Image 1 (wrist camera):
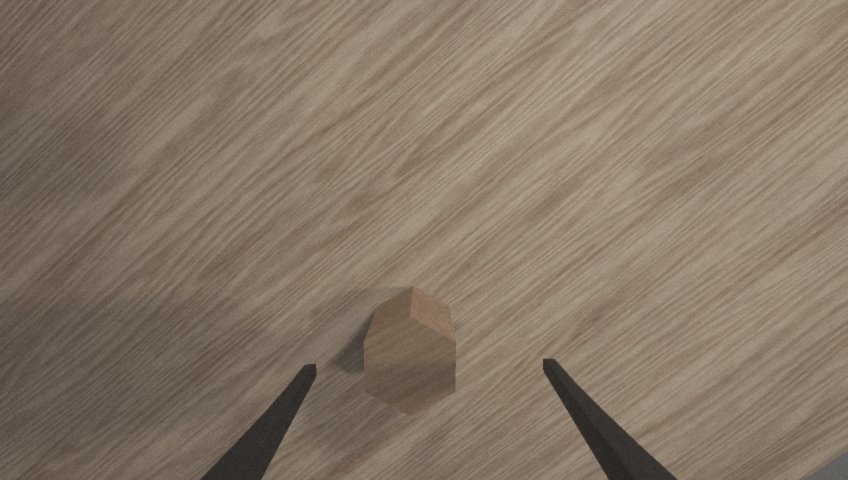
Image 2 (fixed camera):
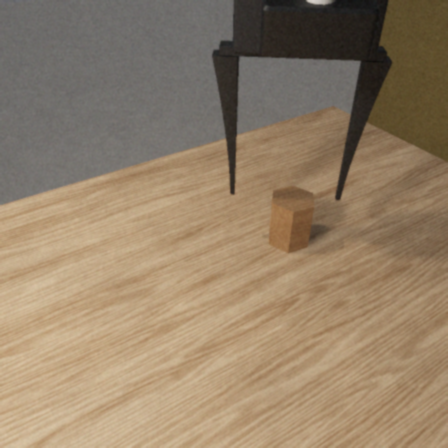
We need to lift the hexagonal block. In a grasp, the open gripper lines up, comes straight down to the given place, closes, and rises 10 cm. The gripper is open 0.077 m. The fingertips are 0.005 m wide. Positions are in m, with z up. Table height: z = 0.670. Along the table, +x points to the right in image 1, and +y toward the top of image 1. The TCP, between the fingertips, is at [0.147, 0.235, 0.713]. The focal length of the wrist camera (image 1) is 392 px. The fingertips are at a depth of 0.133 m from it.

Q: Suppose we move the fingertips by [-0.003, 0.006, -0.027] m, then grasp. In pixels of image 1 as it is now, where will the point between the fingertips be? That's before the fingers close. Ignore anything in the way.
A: [420, 322]

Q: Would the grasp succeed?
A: Yes.

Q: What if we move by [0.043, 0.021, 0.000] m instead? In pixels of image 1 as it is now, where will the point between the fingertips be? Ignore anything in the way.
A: [558, 308]

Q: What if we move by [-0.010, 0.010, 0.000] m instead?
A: [398, 338]

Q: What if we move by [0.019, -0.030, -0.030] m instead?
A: [473, 402]

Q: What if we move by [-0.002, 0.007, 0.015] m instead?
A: [423, 367]

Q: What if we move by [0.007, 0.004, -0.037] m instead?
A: [444, 318]

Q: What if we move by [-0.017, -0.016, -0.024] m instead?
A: [387, 377]
